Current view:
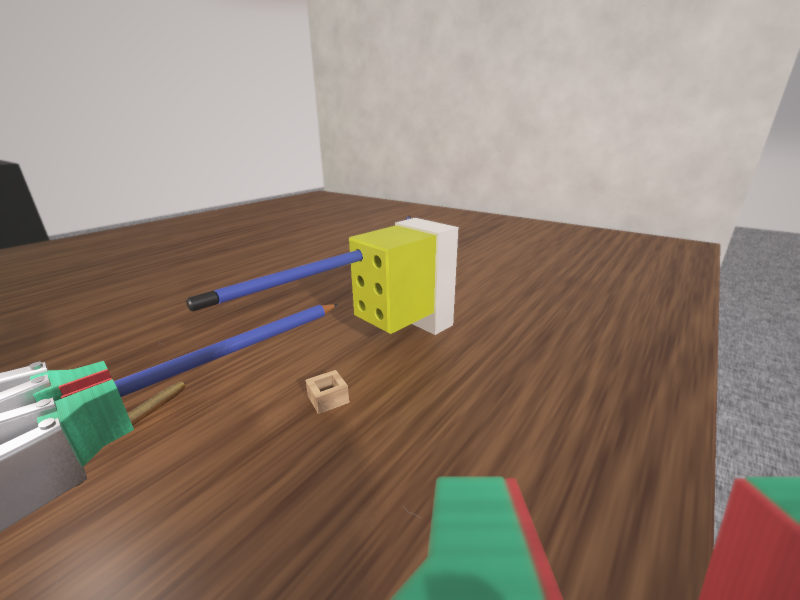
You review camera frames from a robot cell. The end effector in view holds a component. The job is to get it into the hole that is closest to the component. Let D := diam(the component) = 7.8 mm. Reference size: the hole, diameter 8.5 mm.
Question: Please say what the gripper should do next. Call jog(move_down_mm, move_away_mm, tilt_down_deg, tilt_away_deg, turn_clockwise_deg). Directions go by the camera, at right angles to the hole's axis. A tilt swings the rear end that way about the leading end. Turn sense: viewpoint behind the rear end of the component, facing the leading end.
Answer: jog(0.0, 0.0, 0, 0, 0)
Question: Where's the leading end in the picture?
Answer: (337, 304)
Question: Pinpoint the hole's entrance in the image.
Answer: (377, 289)
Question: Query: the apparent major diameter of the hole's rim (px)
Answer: 12 px
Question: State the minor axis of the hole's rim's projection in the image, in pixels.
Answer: 7 px
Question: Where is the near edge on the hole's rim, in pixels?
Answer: (381, 287)
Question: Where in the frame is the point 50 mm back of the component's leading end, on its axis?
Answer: (264, 332)
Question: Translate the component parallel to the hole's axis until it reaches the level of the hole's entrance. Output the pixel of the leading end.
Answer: (377, 289)
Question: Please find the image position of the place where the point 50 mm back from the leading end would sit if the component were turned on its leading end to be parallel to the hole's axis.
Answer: (264, 331)
